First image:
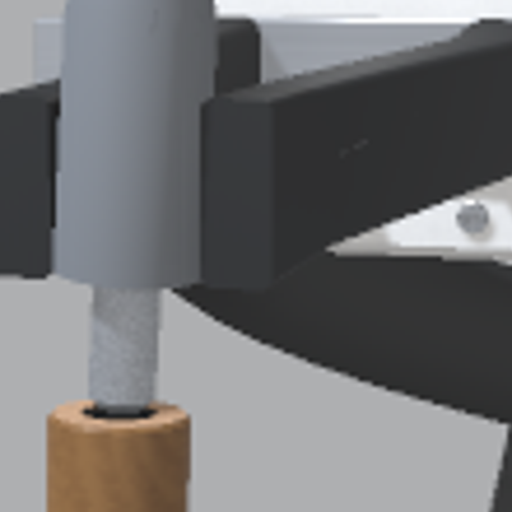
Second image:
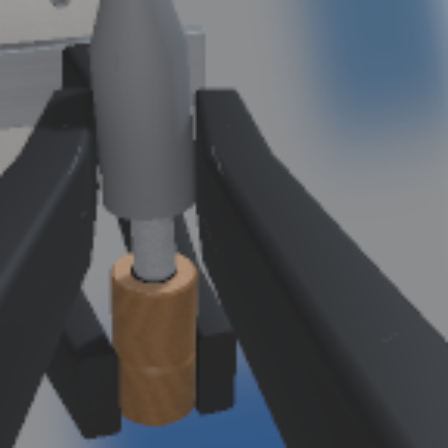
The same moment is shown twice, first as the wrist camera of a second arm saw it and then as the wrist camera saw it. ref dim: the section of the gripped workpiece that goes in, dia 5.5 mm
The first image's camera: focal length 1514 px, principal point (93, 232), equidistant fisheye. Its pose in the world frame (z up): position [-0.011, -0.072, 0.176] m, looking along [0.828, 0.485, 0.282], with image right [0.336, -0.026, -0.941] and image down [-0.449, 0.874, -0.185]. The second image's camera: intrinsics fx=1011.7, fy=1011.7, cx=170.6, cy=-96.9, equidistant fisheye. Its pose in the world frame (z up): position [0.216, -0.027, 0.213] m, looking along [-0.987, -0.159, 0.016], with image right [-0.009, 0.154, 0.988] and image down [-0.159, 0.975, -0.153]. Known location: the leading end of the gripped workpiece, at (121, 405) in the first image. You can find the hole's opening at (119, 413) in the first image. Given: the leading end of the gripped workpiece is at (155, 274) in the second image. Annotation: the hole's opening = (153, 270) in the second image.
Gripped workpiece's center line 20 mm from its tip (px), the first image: (133, 160)
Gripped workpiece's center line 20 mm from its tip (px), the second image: (144, 134)
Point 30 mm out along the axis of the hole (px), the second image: (152, 61)
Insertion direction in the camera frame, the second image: [0.00, 0.98, 0.22]
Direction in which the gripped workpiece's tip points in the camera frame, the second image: [0.06, 0.99, 0.15]
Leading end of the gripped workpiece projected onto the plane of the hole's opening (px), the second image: (155, 276)
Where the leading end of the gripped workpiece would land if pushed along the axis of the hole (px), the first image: (121, 409)

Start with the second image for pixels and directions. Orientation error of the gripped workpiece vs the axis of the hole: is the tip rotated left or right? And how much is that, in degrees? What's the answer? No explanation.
4° right

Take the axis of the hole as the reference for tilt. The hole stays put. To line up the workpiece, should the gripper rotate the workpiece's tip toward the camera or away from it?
Rotate the tip 4° away from the camera.

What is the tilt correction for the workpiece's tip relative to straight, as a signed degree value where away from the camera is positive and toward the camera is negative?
+4°

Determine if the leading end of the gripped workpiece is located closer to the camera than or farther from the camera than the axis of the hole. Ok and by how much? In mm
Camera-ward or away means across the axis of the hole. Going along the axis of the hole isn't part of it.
1.3 mm closer

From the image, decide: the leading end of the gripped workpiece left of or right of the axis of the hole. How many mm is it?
0.3 mm right
